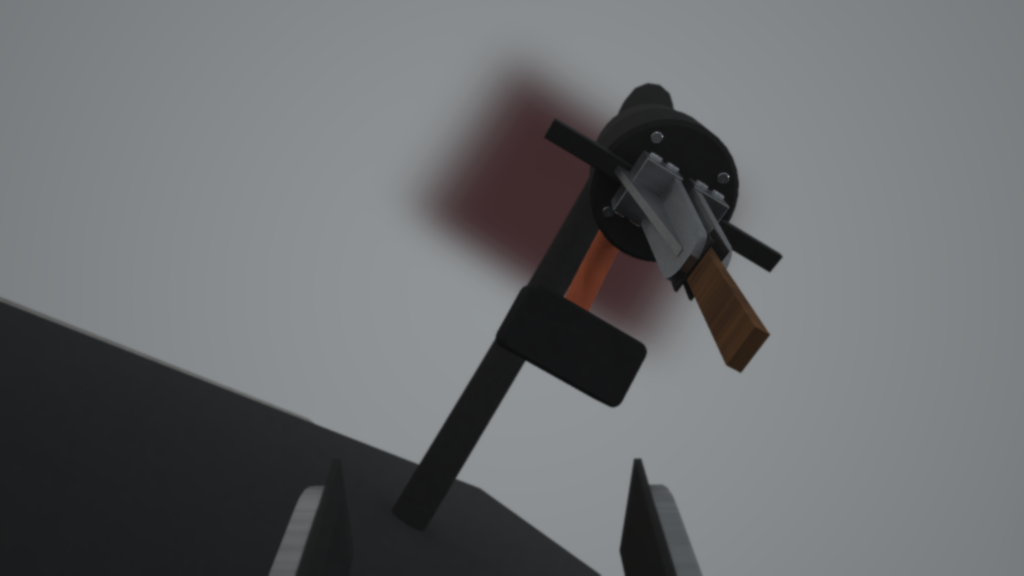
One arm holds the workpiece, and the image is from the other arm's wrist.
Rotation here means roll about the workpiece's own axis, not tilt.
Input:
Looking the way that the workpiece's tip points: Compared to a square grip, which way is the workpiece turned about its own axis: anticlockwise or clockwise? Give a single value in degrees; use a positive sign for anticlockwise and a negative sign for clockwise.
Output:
-2
